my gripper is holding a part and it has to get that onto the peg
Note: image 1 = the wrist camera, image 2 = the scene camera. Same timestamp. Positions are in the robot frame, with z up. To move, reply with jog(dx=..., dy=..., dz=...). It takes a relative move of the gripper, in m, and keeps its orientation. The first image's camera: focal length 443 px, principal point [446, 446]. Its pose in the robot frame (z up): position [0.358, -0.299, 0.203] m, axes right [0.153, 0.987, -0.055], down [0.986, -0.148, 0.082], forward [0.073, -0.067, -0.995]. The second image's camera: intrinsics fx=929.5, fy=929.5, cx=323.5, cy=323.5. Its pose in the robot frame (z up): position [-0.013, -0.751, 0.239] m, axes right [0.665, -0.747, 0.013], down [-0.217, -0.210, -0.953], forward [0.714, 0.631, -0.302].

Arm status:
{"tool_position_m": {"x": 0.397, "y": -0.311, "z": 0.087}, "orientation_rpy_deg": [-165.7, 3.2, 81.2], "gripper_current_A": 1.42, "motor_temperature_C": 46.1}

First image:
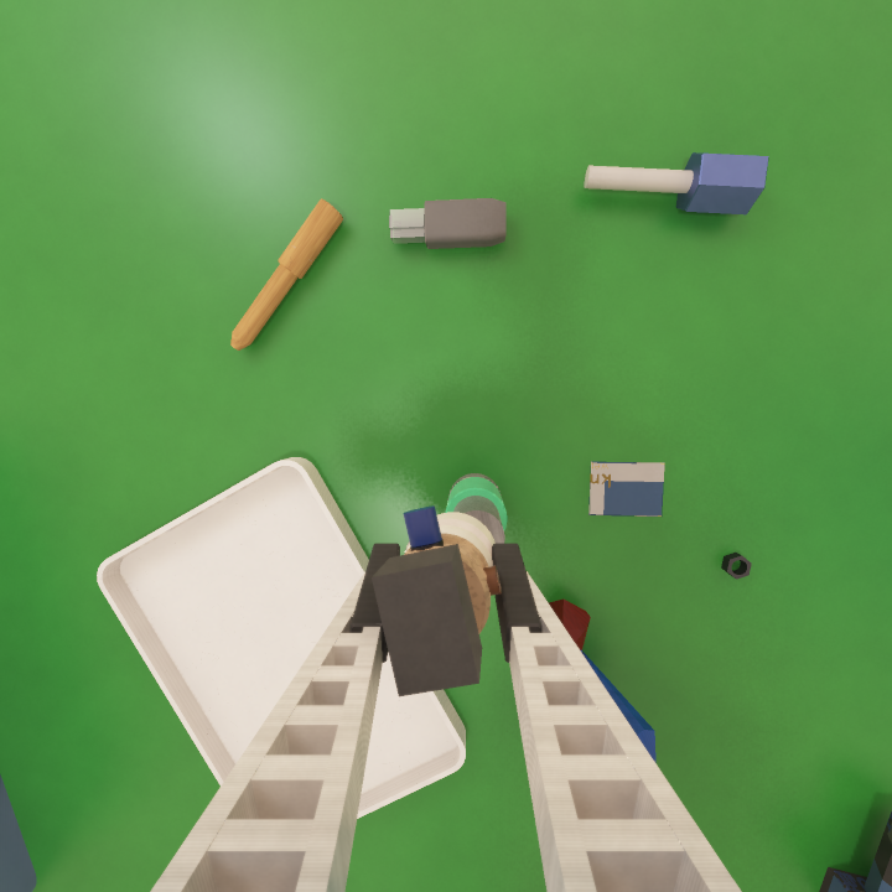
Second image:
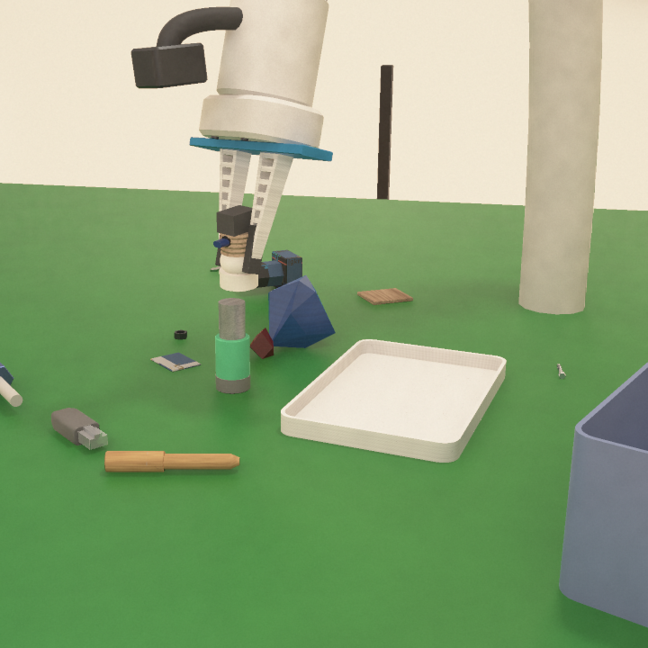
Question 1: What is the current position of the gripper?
{"x": 0.397, "y": -0.311, "z": 0.087}
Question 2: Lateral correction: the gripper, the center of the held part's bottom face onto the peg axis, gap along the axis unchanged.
jog(dx=-0.001, dy=0.007, dz=0.000)
